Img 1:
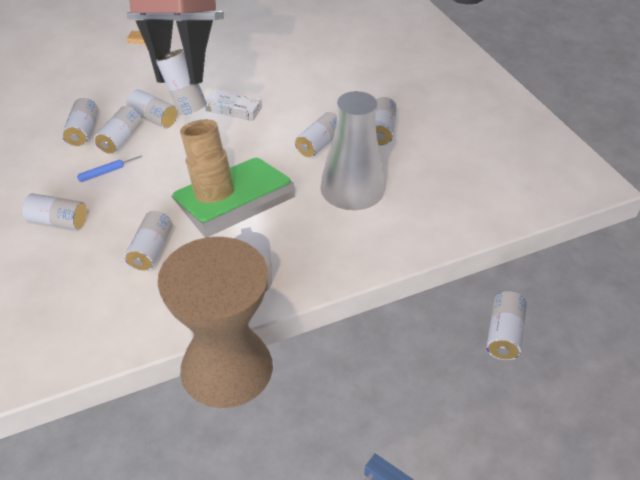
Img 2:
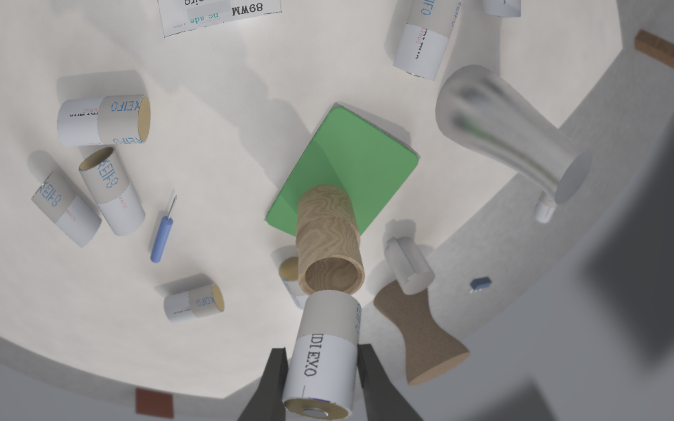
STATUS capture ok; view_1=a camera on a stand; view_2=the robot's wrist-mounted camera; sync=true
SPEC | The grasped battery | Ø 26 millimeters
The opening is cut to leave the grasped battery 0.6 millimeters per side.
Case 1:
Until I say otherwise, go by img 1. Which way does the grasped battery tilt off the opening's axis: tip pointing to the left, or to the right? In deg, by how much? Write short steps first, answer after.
Tip at (193, 108)
50 mm back along its center line: (170, 54)
If it were straight, that would be at (179, 54)
The difference has a component of 9.5 px to the left
At about 1.2 px/mm, that's 9.5 / 1.2 = 7.9 mm
Its back end leans asin(7.9 / 50) = 9° that way, so its tip points to the right
Answer: right, 9°

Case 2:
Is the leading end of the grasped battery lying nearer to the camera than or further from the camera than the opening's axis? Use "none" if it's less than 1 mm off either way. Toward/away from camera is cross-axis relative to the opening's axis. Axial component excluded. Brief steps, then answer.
Img 1: tip at (193, 108), opening at (198, 127)
Img 2: tip at (333, 307), opening at (331, 279)
Let g be the gap along the axis, d the offset away from img 1's camera, and s the offset to the right in img 1
s ≈ -0.4 mm
In img 1 it looks 16.9 mm out along the axis: 0.92 g + 0.4 d = 16.9
In img 2 it looks 13.2 mm out along the axis: 0.72 g - 0.57 d - 0.38 s = 13.2
Solving: g = 18.3 mm, d = 0.2 mm
Answer: none

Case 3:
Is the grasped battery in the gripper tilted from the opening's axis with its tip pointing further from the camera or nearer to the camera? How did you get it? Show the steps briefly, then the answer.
If it were straight, the grasped battery would be seen about 68° from end-on
It's seen about 75° from end-on
Its back end leans 75 - 68 = 7° further from the camera, so its tip points nearer to the camera
Answer: nearer
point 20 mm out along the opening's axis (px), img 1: (193, 107)
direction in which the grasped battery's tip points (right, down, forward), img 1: [0.31, 0.83, 0.47]
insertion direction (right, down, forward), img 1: [0.13, 0.82, 0.56]
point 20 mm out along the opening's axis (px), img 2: (334, 310)
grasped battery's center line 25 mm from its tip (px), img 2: (325, 354)
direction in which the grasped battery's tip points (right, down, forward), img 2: [0.12, -0.53, 0.84]
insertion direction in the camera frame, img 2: [-0.08, -0.54, 0.84]
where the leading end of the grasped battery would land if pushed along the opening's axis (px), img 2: (330, 279)
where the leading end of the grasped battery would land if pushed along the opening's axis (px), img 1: (198, 127)

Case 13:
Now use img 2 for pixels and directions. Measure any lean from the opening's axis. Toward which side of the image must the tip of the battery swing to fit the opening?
Left

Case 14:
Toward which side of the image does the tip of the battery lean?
Right
